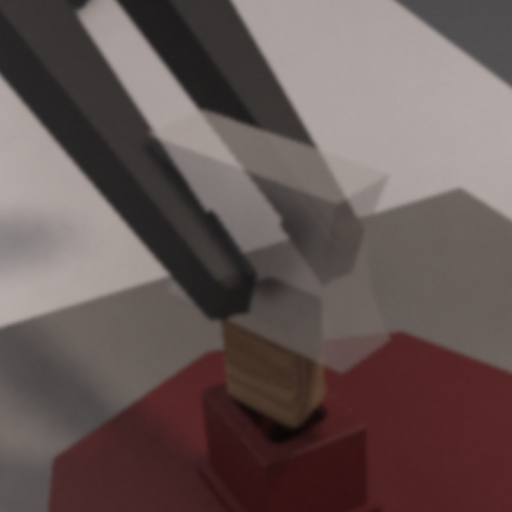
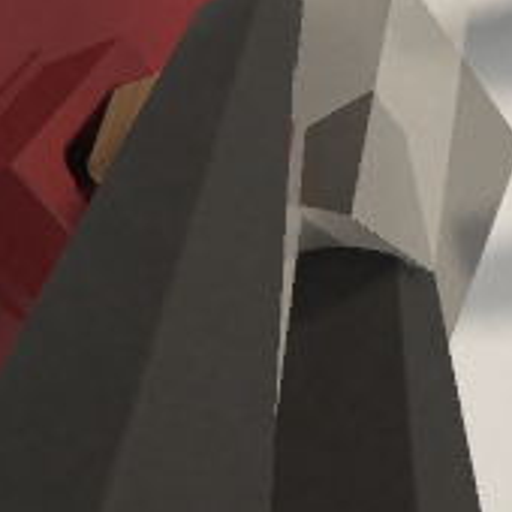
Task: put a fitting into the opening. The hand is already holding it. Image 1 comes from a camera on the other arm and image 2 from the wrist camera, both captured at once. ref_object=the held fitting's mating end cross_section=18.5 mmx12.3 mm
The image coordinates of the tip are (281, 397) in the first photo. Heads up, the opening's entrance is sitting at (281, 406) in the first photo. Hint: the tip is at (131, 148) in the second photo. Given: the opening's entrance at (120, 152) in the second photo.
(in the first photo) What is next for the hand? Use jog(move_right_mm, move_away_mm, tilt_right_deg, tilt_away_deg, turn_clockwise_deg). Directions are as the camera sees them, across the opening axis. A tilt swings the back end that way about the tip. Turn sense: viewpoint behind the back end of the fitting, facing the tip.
jog(0.0, 0.1, 0, 0, 19)
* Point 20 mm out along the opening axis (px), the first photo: (275, 321)
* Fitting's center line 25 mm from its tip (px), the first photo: (273, 287)
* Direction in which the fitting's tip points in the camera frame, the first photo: [0.01, 0.82, 0.58]
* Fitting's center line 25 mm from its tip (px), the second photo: (256, 111)
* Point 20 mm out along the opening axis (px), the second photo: (216, 123)
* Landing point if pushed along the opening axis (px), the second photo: (120, 151)
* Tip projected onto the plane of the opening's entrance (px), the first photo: (281, 407)
